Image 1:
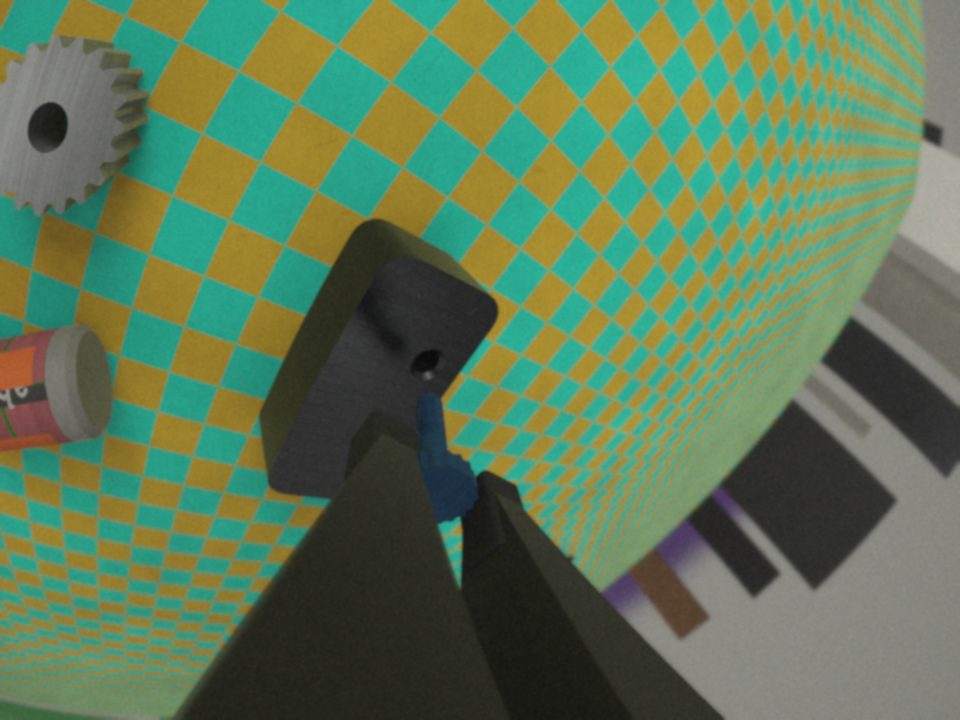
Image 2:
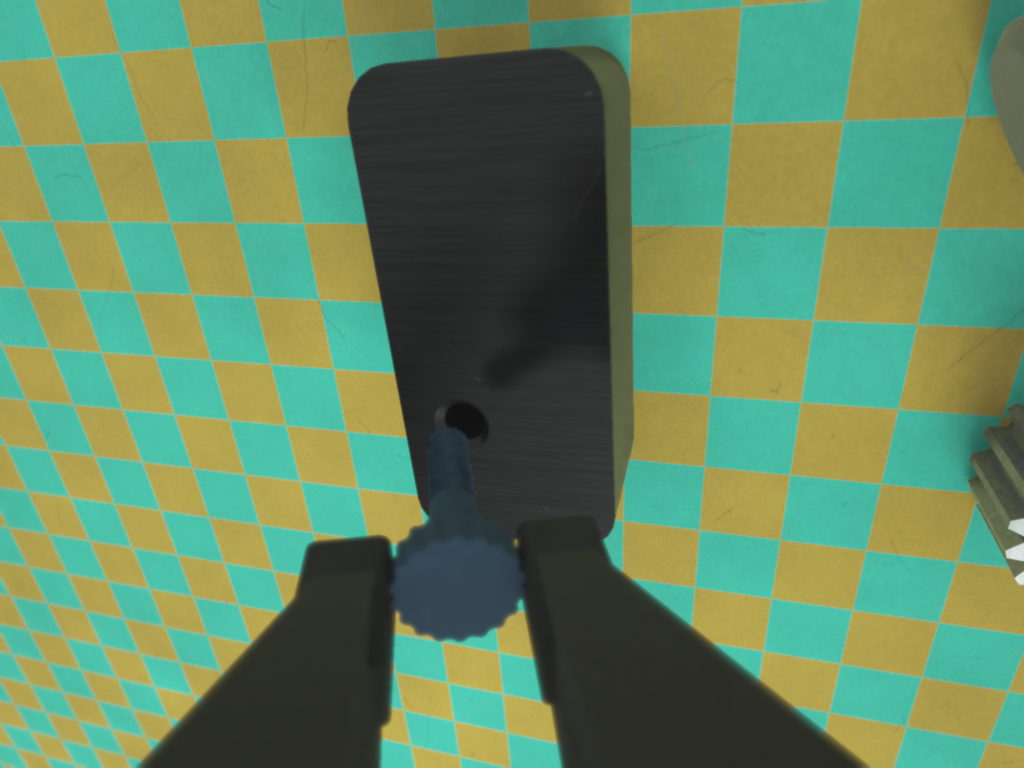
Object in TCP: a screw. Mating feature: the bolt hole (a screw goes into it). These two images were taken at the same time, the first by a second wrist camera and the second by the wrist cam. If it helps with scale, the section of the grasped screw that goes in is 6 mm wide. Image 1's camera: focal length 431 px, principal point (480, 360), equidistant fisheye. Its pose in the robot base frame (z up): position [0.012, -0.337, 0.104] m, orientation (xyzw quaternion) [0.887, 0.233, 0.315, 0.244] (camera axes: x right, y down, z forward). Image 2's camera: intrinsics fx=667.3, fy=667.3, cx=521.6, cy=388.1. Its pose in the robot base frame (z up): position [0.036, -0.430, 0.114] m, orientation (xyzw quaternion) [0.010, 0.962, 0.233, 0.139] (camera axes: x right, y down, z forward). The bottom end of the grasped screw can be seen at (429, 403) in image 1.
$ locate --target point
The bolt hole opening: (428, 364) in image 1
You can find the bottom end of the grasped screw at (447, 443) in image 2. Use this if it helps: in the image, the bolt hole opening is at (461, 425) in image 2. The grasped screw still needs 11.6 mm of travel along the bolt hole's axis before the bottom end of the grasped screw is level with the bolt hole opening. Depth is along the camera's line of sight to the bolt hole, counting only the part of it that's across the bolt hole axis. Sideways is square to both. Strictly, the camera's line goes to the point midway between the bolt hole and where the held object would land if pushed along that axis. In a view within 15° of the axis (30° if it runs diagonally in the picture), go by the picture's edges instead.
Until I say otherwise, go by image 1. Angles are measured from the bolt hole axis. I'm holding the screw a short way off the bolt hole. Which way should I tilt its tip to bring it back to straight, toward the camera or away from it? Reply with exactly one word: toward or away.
toward

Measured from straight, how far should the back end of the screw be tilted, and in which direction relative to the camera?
20°, away from the camera
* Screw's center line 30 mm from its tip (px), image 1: (436, 492)
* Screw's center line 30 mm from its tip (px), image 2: (458, 586)

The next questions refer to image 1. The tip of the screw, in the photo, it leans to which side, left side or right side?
right
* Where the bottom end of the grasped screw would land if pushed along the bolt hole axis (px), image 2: (473, 406)
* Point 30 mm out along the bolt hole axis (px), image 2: (380, 543)
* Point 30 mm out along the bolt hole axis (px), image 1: (482, 450)
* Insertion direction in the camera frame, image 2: [0.26, -0.45, 0.85]
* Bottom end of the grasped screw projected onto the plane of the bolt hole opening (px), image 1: (412, 373)

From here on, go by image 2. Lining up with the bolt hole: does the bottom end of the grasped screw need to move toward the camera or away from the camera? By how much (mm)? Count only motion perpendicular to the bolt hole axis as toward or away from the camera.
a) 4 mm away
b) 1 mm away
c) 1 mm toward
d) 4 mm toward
a

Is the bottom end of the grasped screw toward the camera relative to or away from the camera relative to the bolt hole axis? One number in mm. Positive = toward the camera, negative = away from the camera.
+4
